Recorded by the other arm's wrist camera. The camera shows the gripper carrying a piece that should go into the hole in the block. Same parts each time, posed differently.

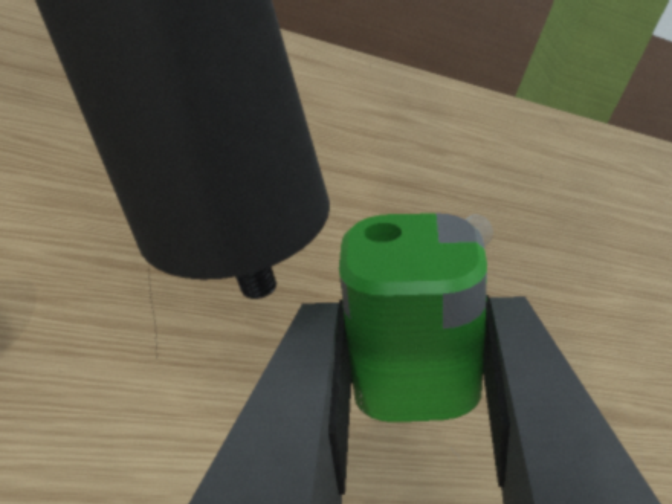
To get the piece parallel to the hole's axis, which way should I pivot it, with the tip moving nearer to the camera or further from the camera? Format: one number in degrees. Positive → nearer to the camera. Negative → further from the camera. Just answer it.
5
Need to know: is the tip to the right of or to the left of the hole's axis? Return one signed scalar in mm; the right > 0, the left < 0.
-22
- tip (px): (259,288)

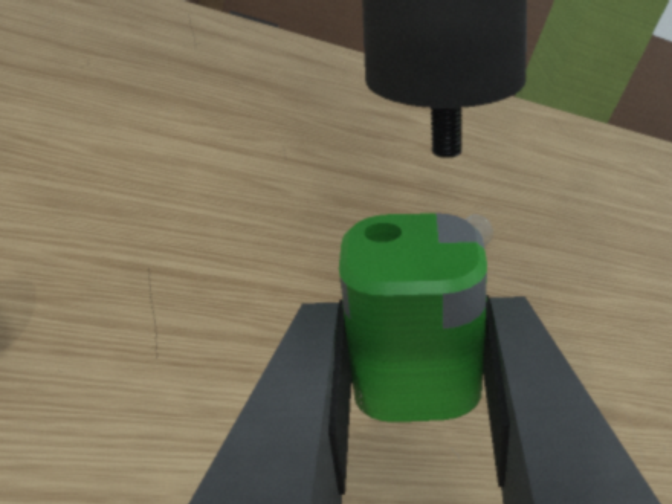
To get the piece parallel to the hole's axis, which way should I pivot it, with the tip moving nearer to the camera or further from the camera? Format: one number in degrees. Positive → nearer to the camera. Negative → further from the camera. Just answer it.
-1
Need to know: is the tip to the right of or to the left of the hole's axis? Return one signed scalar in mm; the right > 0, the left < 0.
13
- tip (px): (446,152)

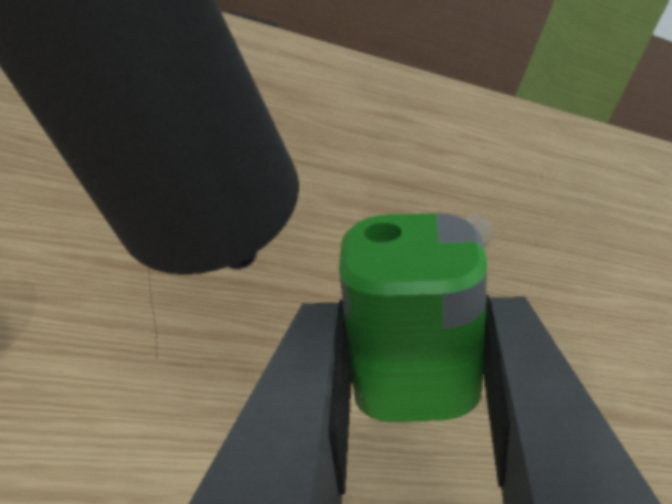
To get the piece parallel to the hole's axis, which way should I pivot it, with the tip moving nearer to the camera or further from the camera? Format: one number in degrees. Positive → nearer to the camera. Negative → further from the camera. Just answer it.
17
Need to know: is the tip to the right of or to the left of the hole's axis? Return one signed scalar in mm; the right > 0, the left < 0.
-25
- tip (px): (241,256)

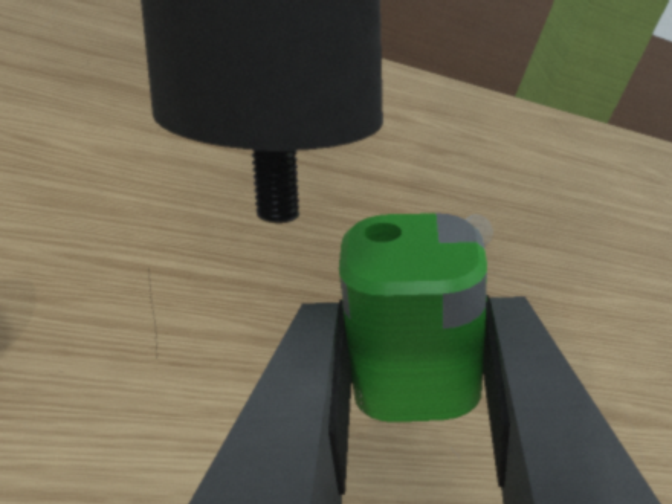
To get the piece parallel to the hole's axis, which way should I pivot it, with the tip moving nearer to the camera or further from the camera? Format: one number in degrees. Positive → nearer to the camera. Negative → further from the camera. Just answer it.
-6
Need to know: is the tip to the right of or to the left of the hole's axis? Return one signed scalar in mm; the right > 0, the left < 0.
-16
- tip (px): (278,215)
